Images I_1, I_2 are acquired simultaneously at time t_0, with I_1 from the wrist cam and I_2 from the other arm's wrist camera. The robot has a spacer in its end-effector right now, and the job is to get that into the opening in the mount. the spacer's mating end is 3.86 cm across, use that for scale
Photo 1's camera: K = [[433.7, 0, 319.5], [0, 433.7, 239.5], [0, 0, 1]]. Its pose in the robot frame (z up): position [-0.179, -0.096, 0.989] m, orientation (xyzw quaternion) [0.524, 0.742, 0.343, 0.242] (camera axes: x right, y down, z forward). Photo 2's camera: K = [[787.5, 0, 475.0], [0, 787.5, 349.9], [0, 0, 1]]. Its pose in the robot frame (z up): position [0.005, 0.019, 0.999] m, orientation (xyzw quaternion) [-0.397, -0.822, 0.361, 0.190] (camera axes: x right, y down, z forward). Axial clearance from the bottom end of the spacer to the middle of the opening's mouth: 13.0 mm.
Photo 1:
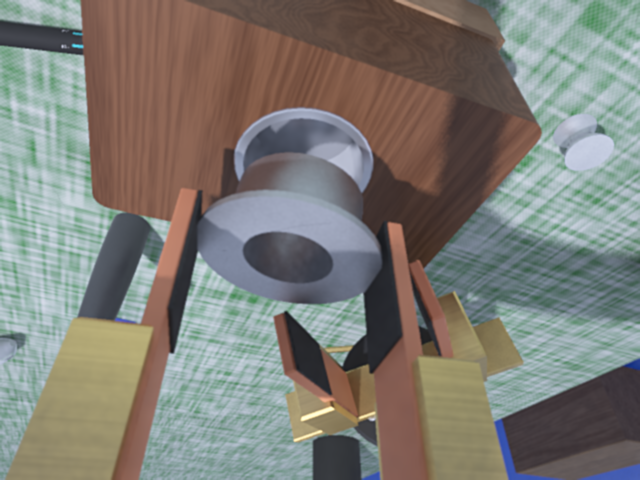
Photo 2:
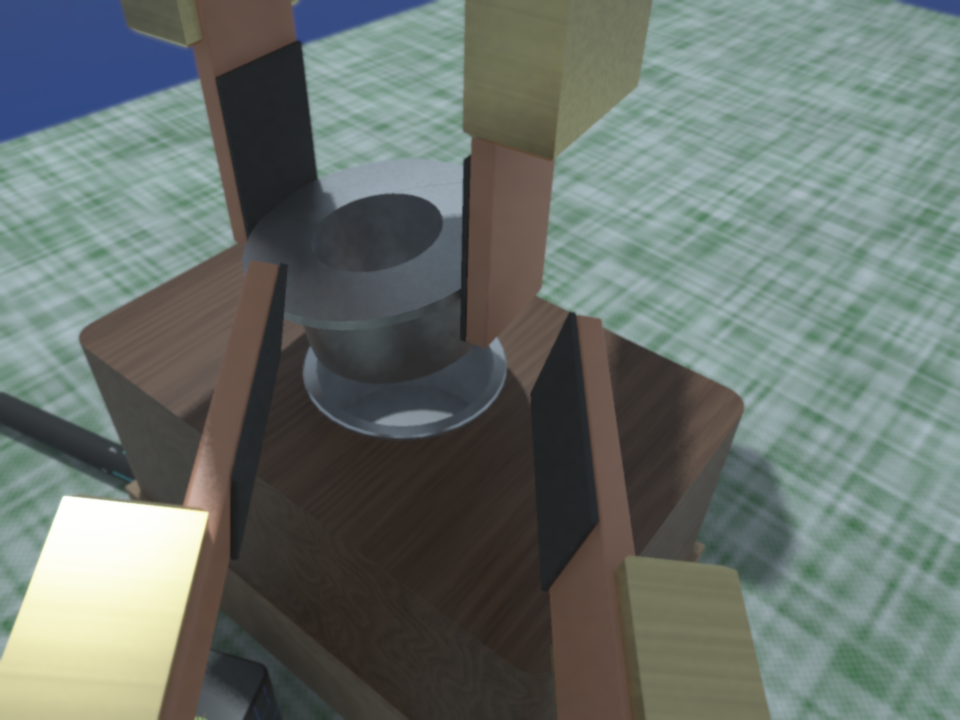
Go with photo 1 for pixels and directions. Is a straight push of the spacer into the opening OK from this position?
No. Swing the spacer's back end 7° right and 5° to the near side, pivoting on its leading end. Move the spacer 0.6 mm right and 0.9 mm to the near side. Then guide it straight in.
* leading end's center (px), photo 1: (300, 199)
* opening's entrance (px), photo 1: (303, 170)
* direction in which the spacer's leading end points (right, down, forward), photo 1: [0.13, -0.80, 0.58]
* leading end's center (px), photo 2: (399, 317)
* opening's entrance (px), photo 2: (405, 360)
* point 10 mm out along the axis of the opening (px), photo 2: (404, 326)
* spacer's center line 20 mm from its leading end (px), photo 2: (379, 240)
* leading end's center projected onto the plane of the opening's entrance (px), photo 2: (401, 362)
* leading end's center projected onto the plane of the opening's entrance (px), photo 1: (301, 172)
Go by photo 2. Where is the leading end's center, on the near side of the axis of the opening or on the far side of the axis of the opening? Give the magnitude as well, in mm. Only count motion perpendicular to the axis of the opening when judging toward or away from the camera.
near side, 0.5 mm
